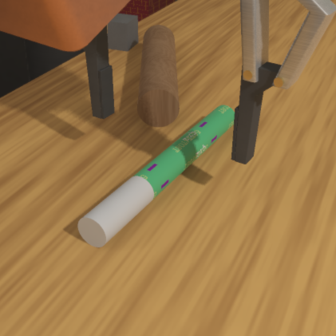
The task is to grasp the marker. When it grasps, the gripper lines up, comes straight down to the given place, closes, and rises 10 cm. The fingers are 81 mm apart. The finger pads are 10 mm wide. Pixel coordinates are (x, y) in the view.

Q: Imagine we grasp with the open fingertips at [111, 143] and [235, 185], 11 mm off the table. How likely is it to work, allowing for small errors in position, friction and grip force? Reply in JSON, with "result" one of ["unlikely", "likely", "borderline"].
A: {"result": "borderline"}
